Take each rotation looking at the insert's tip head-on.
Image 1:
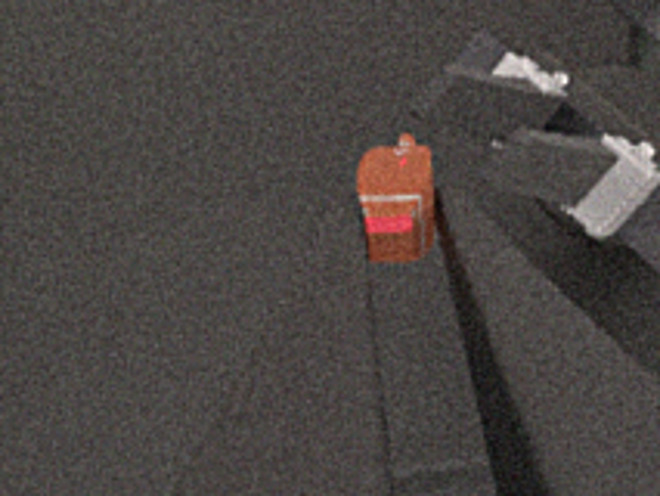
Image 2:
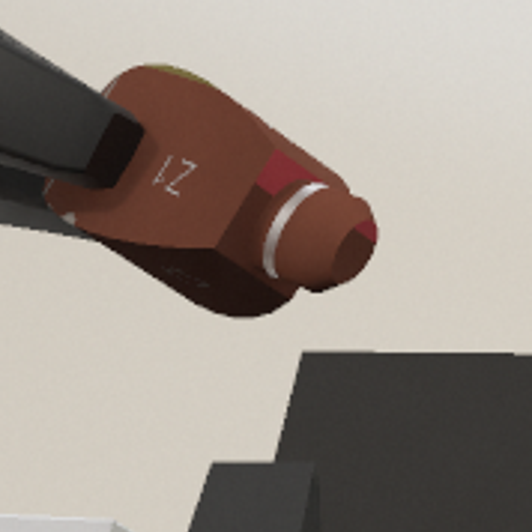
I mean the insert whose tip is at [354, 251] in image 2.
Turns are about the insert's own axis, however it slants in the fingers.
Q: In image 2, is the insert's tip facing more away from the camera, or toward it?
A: toward
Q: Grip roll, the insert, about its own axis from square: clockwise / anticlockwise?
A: clockwise
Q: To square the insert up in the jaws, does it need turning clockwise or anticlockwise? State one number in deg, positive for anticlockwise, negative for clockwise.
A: +6
